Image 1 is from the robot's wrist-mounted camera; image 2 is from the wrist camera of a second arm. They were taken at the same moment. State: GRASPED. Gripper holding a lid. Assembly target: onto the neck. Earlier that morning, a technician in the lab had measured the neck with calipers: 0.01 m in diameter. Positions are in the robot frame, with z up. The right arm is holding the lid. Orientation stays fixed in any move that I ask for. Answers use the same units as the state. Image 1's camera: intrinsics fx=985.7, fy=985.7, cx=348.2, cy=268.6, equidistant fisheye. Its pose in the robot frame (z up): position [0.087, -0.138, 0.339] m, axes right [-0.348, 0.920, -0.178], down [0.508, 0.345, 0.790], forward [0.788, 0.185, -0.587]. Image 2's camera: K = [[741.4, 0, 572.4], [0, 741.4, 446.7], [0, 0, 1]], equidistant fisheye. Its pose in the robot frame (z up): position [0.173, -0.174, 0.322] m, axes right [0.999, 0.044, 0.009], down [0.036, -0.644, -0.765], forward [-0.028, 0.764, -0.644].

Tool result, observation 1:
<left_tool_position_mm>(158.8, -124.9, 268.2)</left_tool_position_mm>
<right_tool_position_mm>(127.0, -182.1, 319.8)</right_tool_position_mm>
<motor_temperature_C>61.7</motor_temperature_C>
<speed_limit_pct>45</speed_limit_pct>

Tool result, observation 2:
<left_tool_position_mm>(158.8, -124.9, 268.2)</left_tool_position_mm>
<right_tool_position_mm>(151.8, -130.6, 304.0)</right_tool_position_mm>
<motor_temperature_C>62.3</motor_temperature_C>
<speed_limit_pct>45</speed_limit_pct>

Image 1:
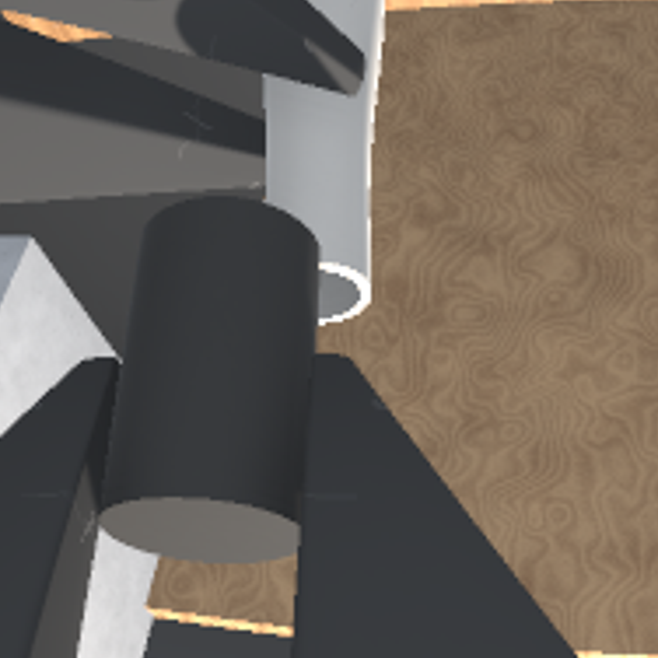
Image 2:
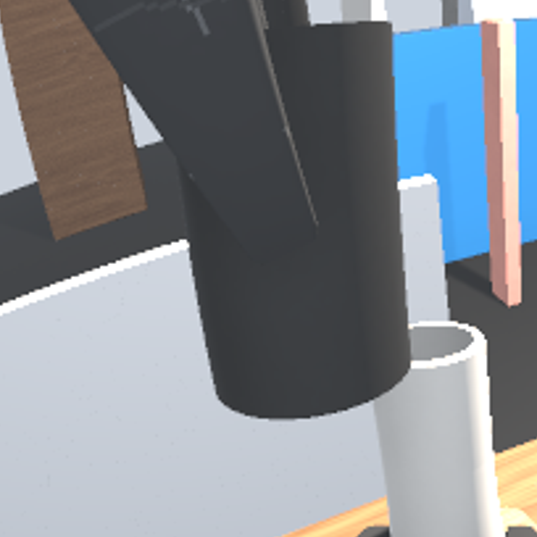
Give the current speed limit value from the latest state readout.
45%
